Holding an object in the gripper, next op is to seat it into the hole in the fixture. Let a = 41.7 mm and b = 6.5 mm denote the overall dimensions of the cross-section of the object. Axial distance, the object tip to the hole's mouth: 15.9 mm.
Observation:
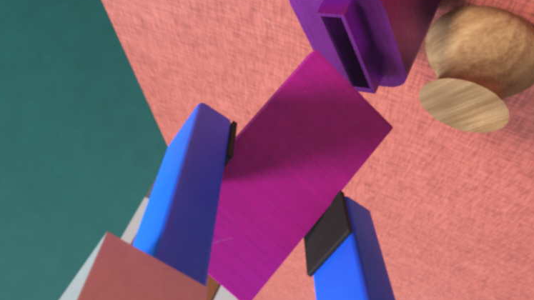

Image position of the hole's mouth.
(347, 55)
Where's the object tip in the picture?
(352, 90)
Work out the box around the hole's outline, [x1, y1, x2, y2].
[322, 17, 369, 89]
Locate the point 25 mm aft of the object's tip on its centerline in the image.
(310, 139)
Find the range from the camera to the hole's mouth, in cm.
24.4 cm
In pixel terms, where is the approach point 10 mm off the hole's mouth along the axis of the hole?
(337, 75)
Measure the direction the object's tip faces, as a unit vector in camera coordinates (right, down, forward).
[0.64, -0.74, 0.19]
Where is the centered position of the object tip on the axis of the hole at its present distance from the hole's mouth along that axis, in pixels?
(331, 87)
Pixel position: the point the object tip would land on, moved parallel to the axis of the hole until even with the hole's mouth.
(367, 57)
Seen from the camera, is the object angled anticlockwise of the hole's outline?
Yes
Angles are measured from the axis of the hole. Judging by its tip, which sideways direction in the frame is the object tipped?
Right
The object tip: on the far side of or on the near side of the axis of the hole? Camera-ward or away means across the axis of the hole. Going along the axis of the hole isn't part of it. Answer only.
Near side
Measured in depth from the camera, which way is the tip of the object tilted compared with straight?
Toward the camera
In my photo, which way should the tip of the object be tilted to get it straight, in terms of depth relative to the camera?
Away from the camera
